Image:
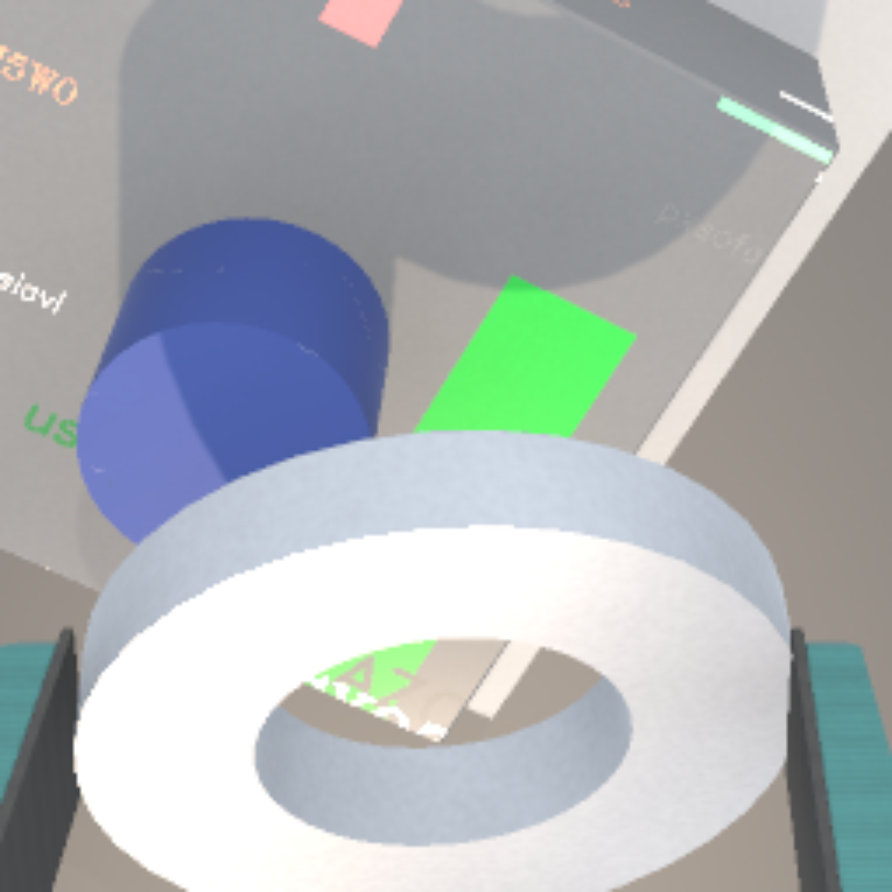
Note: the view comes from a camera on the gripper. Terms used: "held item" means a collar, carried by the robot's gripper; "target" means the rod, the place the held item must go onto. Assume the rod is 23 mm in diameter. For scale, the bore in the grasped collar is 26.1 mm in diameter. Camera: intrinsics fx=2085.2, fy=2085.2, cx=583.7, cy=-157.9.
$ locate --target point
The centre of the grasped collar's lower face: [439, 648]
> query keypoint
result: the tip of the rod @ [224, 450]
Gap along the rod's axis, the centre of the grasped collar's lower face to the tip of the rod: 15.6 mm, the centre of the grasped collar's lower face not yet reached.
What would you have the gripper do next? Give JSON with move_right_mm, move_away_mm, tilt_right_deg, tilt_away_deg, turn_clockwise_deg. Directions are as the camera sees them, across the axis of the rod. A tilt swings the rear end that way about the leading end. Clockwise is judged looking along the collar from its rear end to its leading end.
{"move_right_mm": -18.4, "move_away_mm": -2.2, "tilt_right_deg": -9, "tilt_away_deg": -16, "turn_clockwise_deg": 0}
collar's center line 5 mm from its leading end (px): [443, 713]
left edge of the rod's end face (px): [77, 427]
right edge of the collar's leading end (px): [773, 652]
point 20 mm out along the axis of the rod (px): [176, 625]
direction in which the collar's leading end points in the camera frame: [-0.10, -0.60, 0.80]
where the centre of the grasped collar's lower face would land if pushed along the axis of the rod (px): [452, 511]
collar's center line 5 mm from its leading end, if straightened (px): [435, 698]
